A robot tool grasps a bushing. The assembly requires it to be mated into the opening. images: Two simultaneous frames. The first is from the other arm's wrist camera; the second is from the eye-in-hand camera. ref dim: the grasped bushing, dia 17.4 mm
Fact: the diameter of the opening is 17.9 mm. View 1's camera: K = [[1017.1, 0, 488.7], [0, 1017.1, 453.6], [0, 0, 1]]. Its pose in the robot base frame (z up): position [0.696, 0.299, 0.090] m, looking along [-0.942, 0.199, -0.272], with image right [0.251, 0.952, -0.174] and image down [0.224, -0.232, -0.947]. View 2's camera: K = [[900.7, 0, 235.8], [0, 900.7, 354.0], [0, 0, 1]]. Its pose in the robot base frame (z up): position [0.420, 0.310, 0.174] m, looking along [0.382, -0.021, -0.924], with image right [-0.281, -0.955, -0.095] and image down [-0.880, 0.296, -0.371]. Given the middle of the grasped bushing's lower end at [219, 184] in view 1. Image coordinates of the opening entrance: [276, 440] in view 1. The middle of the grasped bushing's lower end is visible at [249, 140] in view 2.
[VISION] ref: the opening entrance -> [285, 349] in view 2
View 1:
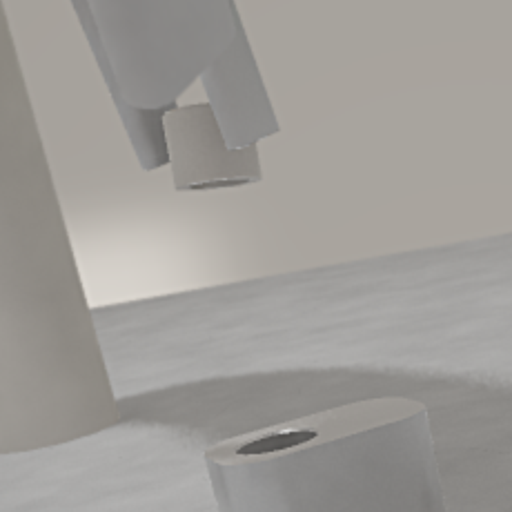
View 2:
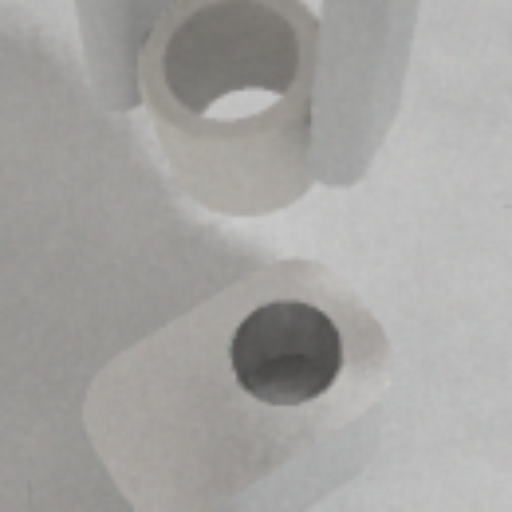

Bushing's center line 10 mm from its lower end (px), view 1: [209, 133]
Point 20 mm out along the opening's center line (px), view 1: [254, 351]
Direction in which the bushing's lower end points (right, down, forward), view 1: [0.14, 0.97, 0.18]
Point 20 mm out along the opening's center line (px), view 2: [279, 295]
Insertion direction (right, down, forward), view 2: [0.09, 0.37, 0.92]
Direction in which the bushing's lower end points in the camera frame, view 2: [0.13, 0.28, 0.95]
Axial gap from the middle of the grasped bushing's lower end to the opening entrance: 55 mm
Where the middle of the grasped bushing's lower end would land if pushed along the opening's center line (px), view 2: [277, 342]
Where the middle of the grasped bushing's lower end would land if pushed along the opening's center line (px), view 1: [281, 441]

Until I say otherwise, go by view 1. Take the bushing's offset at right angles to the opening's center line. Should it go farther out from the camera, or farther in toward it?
Farther out from the camera, 2 mm.

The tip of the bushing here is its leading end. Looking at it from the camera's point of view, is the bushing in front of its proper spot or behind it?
front

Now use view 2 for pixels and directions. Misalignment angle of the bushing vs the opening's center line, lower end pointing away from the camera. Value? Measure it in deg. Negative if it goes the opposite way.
+5

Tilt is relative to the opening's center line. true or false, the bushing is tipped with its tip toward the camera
false

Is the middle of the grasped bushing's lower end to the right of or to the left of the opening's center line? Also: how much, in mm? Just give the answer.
Left, 1 mm
